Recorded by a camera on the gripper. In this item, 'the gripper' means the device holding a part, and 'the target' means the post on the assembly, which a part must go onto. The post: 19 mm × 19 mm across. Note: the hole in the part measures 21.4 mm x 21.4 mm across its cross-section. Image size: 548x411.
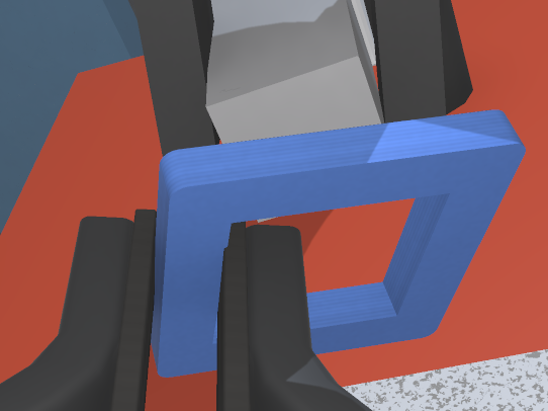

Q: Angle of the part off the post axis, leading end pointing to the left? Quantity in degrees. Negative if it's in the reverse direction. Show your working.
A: Leading end at (308, 238)
10 mm back along its center line: (338, 317)
If it were straight, that would be at (315, 301)
The difference has a component of 21.8 px to the right
At about 10.38 px/mm, that's 21.8 / 10.38 = 2.1 mm
Its back end leans asin(2.1 / 10) = 12° that way, so its leading end points to the left
Final answer: 12
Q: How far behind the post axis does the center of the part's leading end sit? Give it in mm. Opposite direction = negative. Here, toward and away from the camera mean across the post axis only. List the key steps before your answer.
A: Leading end at (308, 238), post at (304, 144)
Gap along the axis ≈ 21.0 mm
Pushed straight on, it lands at (298, 132)
Its miss has a component of 12.8 px toward the viewer
Scale that way ≈ 6.81 px/mm
Offset = 12.8 / 6.81 = 1.9 mm
Final answer: -1.9
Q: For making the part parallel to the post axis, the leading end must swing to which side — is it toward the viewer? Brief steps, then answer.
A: If it were straight, the part would be seen about 39° from end-on
It's seen about 56° from end-on
Its back end leans 56 - 39 = 17° away from the viewer, so its leading end points toward the viewer
Final answer: no
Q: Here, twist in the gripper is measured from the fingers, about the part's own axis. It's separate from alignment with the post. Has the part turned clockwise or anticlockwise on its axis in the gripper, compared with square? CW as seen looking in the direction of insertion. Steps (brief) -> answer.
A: Across its leading end, its midline runs from (153, 259) to (458, 217)
Square in the fingers, that would run from (153, 262) to (459, 214)
So it's rolled about 2° clockwise
Final answer: clockwise
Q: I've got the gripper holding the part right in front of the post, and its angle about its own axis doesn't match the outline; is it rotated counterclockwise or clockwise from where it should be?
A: It's rotated 24° clockwise from where it should be.
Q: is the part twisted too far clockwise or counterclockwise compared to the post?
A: clockwise
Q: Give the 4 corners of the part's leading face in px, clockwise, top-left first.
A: (159, 149), (508, 105), (418, 303), (149, 344)
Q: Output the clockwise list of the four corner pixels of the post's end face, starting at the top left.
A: (205, 107), (358, 55), (400, 181), (258, 222)
